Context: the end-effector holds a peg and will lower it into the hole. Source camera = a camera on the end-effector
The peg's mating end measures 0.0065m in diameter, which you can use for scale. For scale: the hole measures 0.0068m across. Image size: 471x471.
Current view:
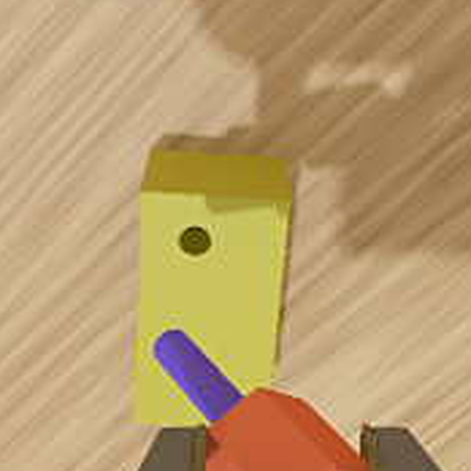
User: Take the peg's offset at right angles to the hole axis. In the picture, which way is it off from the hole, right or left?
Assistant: left
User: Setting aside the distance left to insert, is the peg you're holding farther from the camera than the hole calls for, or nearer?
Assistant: Nearer
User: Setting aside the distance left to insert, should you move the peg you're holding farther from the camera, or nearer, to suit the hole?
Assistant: Farther
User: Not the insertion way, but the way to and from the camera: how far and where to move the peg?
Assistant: 2.3 mm farther from the camera
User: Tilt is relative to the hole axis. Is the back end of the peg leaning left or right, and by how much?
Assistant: Right, 30.1°
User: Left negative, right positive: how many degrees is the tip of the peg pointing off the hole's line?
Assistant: -30.1°
